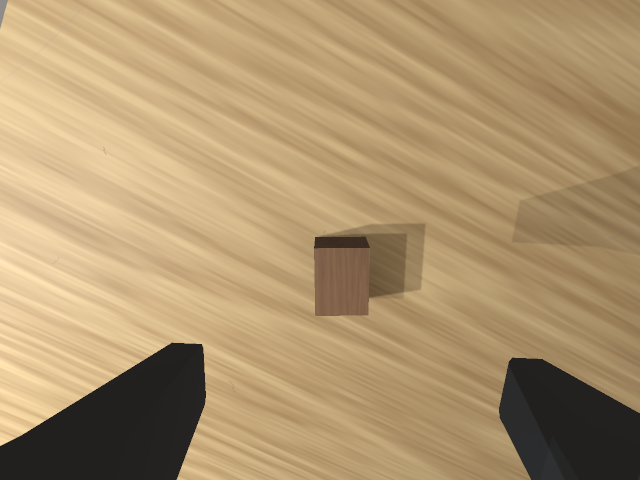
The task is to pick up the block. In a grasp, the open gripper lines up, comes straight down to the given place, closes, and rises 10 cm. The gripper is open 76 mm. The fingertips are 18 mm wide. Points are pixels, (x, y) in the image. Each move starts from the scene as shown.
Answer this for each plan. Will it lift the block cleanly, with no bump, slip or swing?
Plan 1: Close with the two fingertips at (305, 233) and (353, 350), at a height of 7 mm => Yes.
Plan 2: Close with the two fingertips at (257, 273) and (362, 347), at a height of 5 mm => No.
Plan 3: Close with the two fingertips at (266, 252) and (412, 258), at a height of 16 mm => Yes.
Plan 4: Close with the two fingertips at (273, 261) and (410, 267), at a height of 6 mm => Yes.
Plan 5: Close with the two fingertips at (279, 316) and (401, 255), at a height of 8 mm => Yes.
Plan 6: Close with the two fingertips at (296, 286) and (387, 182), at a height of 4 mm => No.
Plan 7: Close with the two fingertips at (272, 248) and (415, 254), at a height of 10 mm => Yes.
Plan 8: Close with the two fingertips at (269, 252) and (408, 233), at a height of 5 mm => Yes.
